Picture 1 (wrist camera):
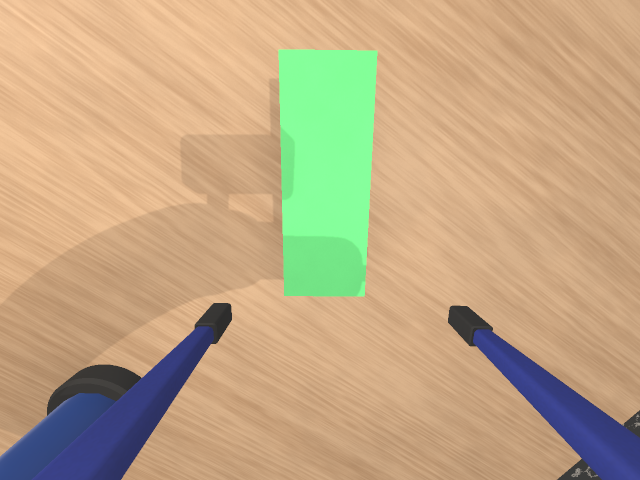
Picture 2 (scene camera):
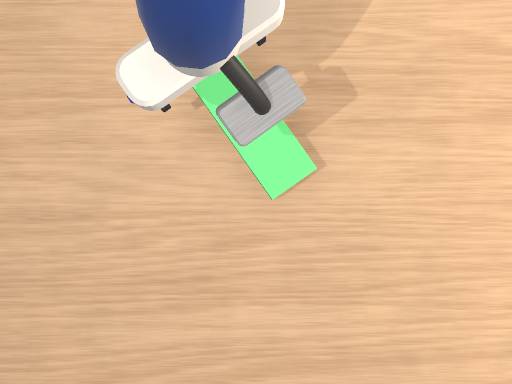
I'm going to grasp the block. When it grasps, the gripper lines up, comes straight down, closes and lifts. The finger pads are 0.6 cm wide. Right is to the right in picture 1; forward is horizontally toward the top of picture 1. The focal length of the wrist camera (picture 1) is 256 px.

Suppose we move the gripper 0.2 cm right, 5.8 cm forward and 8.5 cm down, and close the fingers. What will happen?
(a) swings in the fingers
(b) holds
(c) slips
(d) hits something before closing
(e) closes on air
b
